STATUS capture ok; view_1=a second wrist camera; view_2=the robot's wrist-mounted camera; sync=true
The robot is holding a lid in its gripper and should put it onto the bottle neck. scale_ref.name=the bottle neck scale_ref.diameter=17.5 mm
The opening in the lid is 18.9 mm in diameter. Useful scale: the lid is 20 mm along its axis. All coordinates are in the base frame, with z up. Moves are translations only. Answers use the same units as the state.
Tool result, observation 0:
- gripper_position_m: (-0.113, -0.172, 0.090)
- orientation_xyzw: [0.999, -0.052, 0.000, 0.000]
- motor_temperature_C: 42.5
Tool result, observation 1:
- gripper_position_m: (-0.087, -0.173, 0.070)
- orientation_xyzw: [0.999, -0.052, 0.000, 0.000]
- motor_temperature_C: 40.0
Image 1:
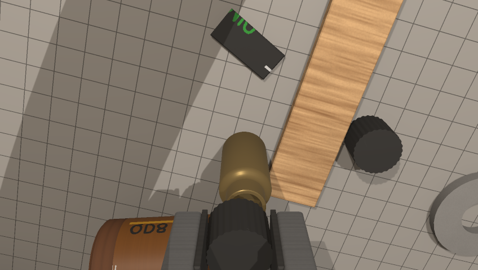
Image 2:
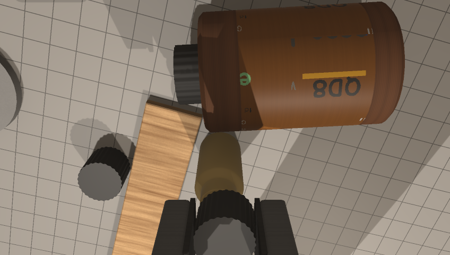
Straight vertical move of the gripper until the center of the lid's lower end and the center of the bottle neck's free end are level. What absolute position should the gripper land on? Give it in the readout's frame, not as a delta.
(-0.087, -0.173, 0.061)
